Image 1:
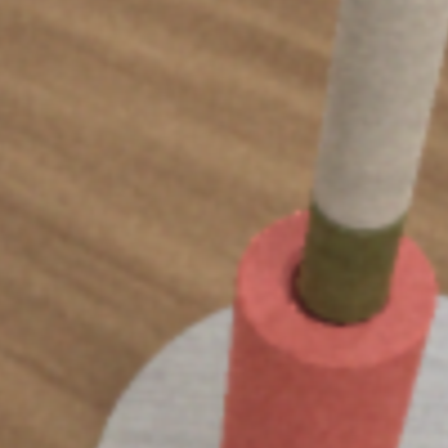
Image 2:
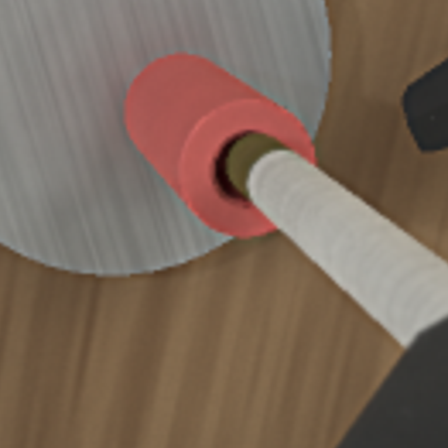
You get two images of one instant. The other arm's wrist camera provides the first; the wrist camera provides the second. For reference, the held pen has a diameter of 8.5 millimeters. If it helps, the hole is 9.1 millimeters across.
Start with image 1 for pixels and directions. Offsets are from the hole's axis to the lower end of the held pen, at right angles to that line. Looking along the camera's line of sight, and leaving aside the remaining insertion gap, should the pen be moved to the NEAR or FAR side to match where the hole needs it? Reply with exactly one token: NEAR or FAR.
FAR

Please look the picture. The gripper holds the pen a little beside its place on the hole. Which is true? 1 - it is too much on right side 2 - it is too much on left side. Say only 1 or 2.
1

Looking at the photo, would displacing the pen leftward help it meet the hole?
Yes

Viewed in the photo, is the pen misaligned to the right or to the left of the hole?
Right
